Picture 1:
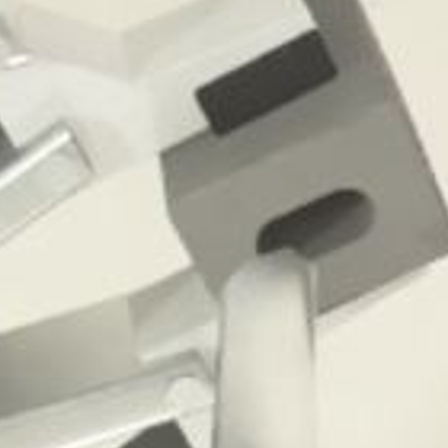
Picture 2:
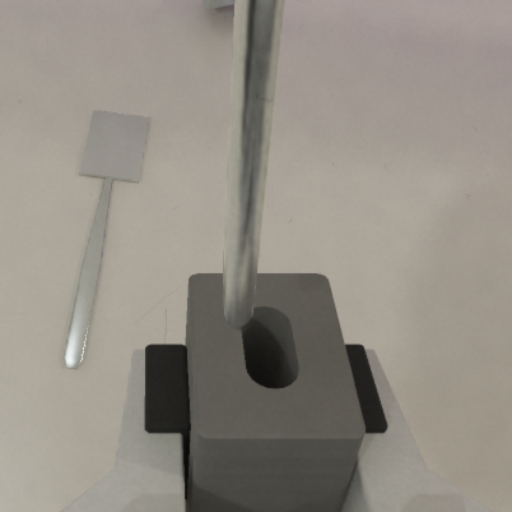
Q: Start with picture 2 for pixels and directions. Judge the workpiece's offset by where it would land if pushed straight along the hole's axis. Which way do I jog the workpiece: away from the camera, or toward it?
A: away
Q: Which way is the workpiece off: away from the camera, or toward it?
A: toward
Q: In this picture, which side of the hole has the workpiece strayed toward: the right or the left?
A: It has strayed toward the left.
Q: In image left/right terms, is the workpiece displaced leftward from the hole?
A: Yes
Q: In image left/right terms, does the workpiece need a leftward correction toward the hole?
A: No
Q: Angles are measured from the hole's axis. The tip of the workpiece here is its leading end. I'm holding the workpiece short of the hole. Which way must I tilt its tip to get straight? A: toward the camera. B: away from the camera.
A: A
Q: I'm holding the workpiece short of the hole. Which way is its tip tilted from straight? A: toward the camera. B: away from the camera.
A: B
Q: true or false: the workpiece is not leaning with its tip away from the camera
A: false
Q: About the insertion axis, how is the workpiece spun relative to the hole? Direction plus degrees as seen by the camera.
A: CW 3°
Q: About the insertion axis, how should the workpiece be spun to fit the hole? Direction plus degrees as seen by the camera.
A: CCW 3°
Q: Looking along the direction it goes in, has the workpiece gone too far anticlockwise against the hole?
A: No
